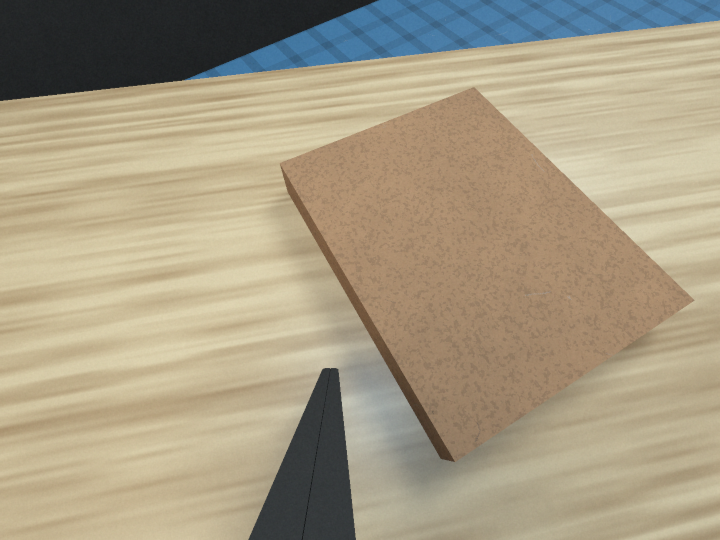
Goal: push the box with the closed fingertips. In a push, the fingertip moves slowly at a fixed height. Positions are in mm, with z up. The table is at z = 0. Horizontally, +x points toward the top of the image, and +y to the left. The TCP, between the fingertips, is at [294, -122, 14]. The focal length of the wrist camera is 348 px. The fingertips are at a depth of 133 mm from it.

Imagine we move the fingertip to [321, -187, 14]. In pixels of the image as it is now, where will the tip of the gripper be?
[488, 304]

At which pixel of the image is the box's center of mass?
[460, 237]

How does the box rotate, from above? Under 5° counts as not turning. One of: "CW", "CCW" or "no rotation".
CCW
